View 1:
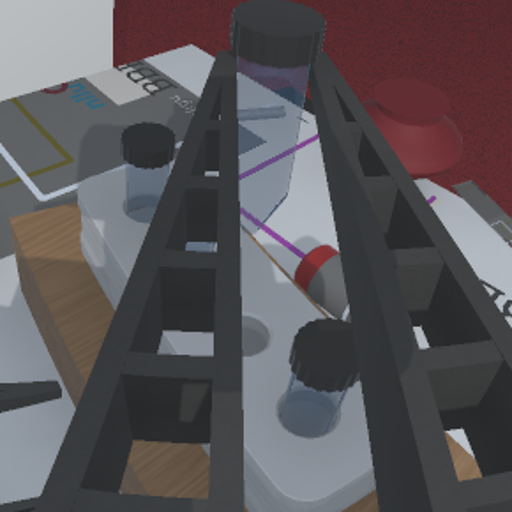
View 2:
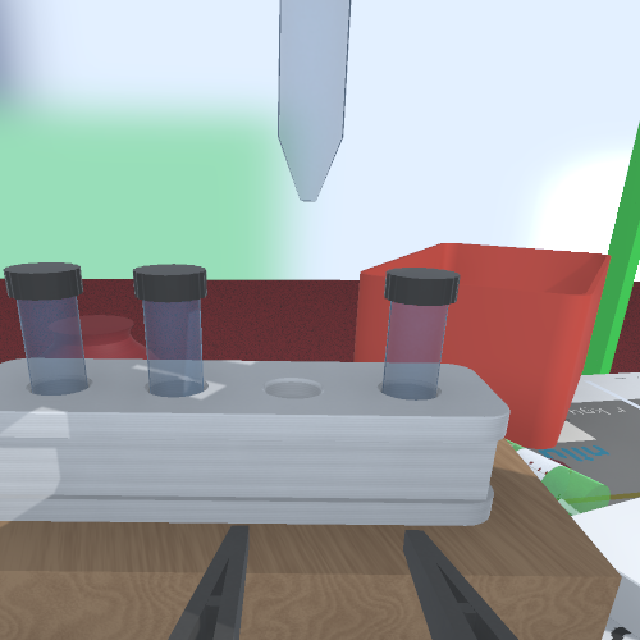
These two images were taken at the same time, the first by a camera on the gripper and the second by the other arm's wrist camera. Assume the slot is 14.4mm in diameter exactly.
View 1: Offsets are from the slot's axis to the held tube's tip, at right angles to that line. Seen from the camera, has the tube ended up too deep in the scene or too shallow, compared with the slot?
Too shallow
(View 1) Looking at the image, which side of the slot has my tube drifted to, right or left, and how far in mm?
Left, 3 mm
